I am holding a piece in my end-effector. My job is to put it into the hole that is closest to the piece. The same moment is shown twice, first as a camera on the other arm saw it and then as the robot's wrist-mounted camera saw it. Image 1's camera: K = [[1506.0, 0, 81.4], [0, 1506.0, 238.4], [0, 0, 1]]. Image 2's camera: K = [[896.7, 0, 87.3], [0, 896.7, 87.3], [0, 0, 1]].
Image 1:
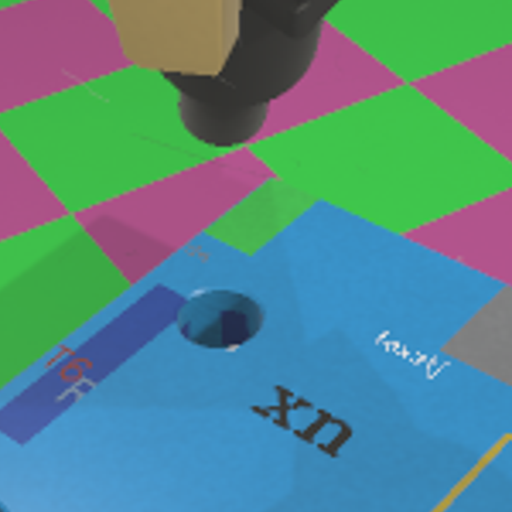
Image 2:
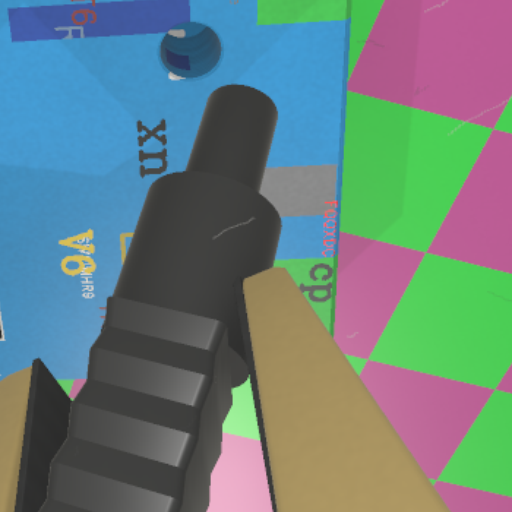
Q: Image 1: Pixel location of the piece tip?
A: [222, 108]
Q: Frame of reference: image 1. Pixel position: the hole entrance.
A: [219, 316]
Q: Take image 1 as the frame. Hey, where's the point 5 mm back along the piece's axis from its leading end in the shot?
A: [226, 79]
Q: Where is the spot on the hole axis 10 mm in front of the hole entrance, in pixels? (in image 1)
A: [214, 227]
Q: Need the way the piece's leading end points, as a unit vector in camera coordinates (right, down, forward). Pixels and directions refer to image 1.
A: [0.03, 0.36, 0.93]
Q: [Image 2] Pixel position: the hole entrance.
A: [190, 51]
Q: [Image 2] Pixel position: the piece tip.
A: [242, 107]
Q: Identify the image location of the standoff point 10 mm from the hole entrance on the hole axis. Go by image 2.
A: [196, 87]
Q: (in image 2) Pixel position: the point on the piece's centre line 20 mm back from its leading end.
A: [194, 277]
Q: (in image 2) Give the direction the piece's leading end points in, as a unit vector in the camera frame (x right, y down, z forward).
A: [0.32, -0.74, 0.59]
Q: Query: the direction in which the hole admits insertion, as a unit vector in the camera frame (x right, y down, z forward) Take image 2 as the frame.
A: [0.03, -0.45, 0.89]
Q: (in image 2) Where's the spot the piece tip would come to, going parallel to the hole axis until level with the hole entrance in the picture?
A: [223, 34]
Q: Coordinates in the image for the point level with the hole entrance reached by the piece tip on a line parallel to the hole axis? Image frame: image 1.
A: [230, 282]
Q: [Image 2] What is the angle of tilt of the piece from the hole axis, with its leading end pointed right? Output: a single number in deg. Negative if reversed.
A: 22
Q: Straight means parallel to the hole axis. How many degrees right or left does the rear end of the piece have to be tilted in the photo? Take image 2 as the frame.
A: 22° right.
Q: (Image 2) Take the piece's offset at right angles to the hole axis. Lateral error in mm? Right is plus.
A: 4.4 mm
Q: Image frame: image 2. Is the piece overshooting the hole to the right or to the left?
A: right
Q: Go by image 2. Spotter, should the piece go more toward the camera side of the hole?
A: No
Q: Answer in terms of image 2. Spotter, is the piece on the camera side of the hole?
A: Yes
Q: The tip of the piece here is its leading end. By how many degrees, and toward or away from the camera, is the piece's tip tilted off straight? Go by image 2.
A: 20 degrees, toward the camera.
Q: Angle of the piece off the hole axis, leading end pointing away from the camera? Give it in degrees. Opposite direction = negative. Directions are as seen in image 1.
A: 29
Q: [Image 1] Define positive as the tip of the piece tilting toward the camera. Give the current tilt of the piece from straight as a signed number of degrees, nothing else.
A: -29
